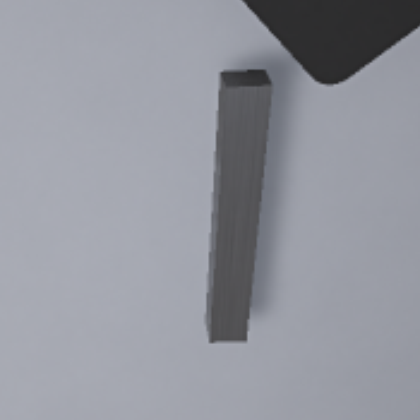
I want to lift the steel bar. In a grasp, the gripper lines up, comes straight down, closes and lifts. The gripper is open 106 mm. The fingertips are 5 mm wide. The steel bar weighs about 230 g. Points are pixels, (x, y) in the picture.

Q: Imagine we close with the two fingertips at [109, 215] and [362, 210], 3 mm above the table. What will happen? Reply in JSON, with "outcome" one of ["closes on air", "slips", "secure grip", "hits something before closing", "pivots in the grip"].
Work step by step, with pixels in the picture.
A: Way in: clear.
The fingers overlap it by 10 mm from their tips.
Width at the pads: 16 mm
Once gripped, the pads press on it head-on.
Weight: about 230 g
Center of mass: [234, 218], 1 mm horizontally from the middle of where it's gripped
The pads can hold that.
Answer: {"outcome": "secure grip"}
